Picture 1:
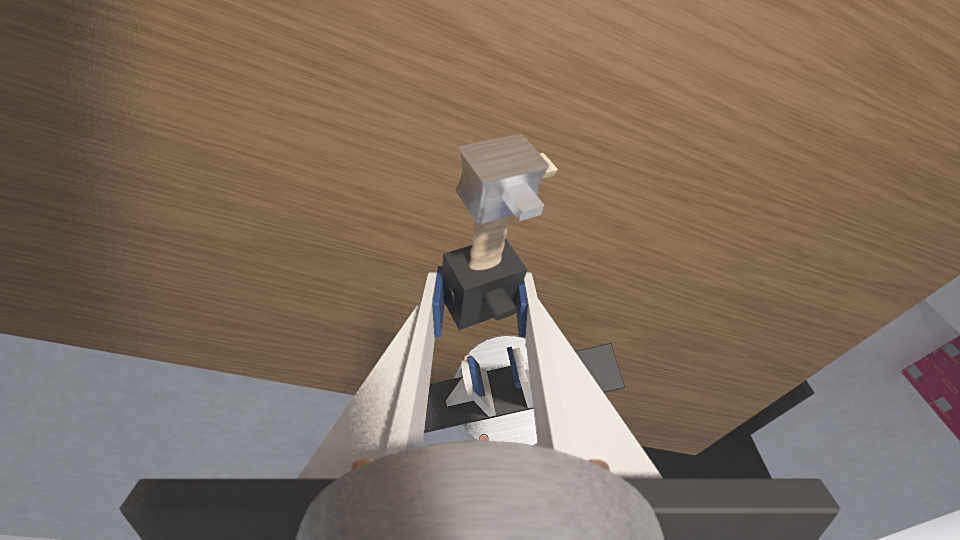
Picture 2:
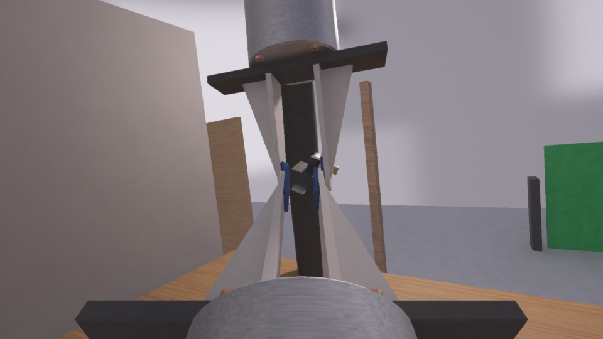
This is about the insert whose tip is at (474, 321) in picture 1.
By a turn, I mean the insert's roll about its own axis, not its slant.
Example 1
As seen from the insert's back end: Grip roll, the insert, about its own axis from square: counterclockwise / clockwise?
Counterclockwise

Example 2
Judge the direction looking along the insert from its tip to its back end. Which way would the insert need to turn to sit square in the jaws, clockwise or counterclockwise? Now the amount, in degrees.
Counterclockwise, 27°

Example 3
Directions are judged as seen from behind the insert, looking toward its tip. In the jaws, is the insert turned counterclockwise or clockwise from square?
Counterclockwise
